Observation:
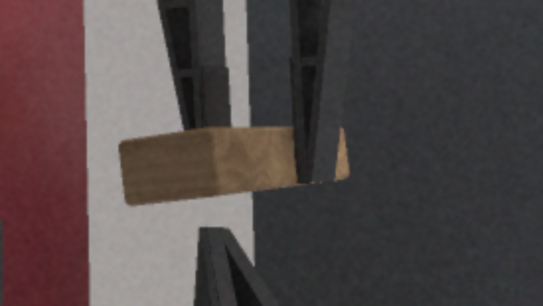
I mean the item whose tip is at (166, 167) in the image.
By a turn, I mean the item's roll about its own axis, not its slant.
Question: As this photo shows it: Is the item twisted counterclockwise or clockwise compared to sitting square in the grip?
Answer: Counterclockwise

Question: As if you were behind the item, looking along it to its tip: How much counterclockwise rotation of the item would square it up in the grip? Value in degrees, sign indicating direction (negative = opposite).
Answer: +4.7

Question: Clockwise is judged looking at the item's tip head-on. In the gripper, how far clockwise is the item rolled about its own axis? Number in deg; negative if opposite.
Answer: -4.7
